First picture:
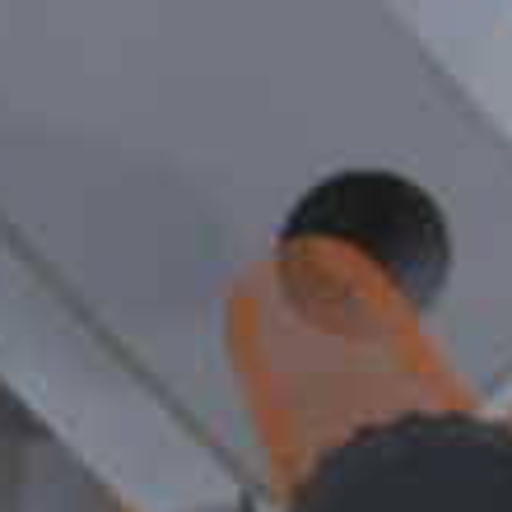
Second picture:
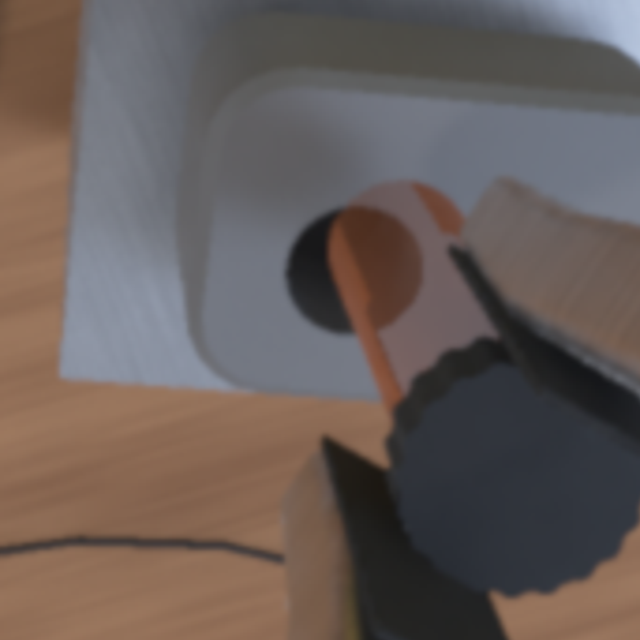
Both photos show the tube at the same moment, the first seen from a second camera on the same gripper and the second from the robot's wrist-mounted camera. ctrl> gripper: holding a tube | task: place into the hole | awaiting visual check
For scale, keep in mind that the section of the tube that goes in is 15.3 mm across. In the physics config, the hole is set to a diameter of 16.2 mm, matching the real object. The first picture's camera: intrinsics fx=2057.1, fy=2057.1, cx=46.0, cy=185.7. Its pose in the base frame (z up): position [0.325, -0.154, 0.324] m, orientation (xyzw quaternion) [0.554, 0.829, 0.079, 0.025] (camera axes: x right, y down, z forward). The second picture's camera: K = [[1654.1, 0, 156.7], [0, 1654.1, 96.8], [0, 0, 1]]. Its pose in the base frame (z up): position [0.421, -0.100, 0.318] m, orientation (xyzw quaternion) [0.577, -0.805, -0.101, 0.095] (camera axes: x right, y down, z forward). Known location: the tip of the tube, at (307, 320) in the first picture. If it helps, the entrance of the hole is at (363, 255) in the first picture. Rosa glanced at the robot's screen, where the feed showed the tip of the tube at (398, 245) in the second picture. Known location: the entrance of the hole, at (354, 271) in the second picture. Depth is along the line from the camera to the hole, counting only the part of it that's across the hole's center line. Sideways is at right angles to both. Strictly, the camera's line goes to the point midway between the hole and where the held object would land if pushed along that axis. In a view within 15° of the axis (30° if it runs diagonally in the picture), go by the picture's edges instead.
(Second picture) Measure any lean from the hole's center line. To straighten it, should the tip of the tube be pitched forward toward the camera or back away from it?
The tip should be pitched forward toward the camera.

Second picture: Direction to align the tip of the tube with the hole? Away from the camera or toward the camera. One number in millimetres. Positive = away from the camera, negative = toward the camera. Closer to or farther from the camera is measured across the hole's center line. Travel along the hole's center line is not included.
5.4

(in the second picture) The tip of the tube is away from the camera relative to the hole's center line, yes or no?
no
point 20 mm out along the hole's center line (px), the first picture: (411, 302)
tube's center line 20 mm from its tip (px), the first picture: (344, 392)
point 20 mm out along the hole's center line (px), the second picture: (383, 342)
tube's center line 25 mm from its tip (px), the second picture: (440, 326)
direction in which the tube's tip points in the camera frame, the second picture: [-0.02, -0.21, 0.98]
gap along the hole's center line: 10.8 mm
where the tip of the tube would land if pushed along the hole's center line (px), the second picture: (381, 212)
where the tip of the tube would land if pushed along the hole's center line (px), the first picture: (287, 294)
